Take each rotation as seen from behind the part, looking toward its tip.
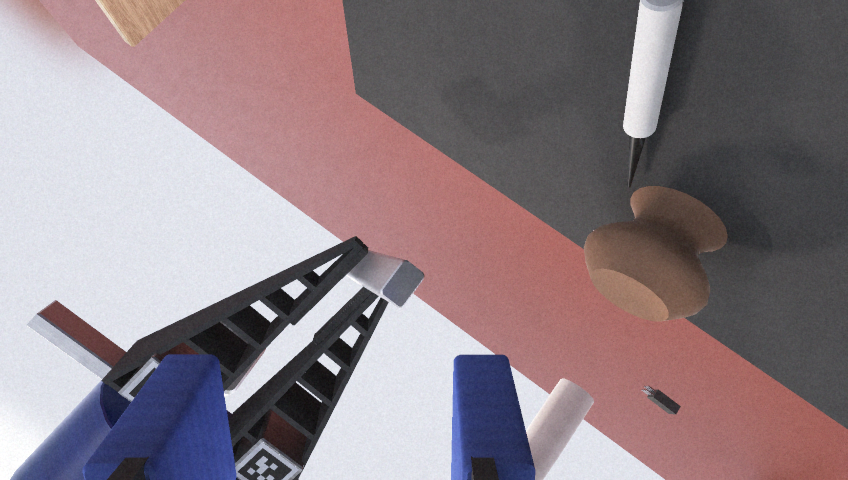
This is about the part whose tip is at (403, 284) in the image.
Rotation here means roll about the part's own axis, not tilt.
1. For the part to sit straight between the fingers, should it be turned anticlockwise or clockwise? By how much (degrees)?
anticlockwise, 4°
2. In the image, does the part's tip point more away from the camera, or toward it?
toward
